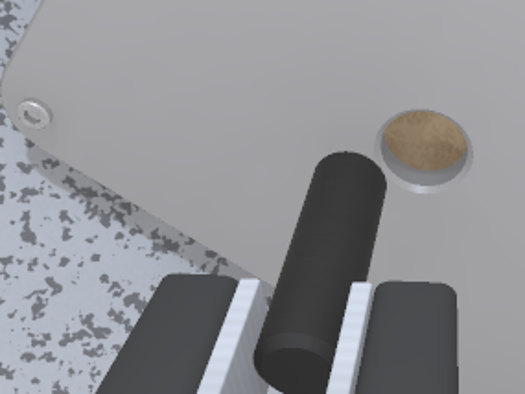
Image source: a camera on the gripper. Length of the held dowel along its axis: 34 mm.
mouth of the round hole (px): (423, 153)
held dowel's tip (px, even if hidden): (351, 178)
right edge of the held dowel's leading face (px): (379, 184)
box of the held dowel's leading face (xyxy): [322, 153, 379, 201]
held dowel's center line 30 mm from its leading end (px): (305, 347)
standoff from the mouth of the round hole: 6.9 mm
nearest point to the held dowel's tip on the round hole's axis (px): (418, 183)
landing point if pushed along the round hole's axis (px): (359, 148)

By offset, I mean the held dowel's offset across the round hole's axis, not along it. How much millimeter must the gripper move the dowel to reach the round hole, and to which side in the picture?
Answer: 8.3 mm to the right

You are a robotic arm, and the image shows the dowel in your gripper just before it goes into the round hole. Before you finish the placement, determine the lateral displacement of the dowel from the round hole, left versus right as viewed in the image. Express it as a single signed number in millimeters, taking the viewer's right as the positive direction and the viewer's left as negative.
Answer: -8.3 mm

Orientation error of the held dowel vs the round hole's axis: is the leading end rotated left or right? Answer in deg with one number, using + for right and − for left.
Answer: 0
